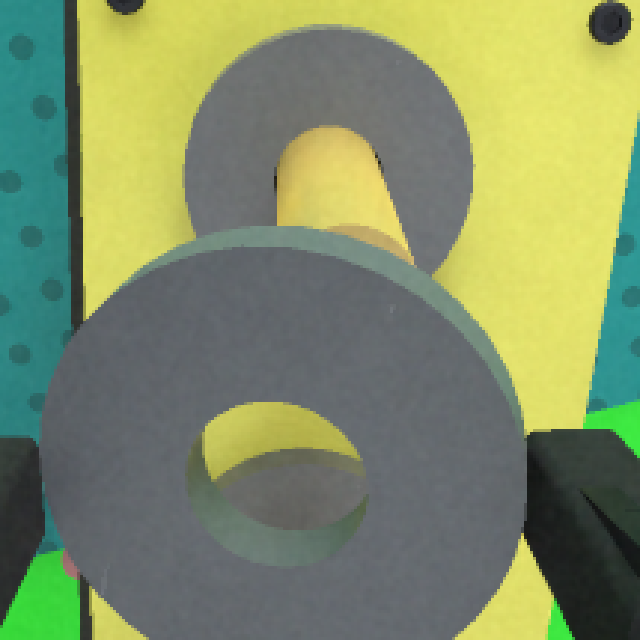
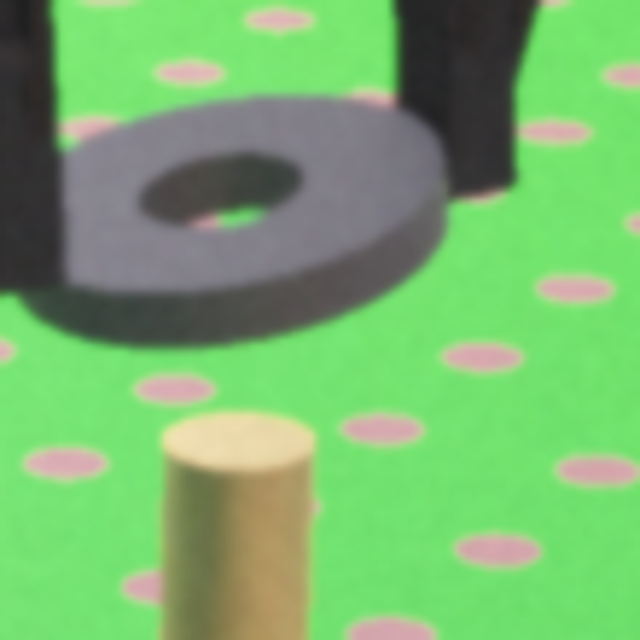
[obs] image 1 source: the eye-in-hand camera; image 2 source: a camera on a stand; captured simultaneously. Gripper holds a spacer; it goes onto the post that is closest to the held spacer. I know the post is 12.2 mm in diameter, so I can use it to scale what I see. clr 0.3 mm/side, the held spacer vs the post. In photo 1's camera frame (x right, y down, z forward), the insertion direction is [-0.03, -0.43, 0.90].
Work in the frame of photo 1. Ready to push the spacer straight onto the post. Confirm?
Not yet. Swing the spacer's back end 11 degrees right, pivoting on its leading end. Shift the spacer 5.8 mm right and 5.3 mm closer to the camera. Then guide it straight on.

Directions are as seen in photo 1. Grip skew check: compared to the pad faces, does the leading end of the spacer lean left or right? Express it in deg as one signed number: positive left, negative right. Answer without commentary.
-11

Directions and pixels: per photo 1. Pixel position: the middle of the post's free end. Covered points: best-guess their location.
(348, 294)

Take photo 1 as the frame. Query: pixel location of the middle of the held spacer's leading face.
(289, 453)

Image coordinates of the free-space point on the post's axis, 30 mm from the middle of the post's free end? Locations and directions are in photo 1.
(376, 448)

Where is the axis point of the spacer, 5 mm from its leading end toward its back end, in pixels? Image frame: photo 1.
(276, 485)

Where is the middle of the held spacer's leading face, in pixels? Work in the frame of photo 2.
(229, 250)

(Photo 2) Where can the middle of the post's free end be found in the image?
(239, 440)

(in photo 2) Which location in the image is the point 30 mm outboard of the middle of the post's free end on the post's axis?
(249, 78)

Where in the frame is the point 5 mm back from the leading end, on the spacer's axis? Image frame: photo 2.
(221, 191)

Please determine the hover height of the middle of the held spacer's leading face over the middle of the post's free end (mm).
18.7 mm

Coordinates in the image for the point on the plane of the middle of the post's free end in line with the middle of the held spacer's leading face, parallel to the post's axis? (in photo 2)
(223, 476)

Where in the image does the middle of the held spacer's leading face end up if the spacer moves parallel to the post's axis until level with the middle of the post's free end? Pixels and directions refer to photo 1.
(287, 358)

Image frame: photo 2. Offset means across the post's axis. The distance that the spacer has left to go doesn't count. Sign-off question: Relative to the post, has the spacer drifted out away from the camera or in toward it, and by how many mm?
In toward the camera, 7.8 mm
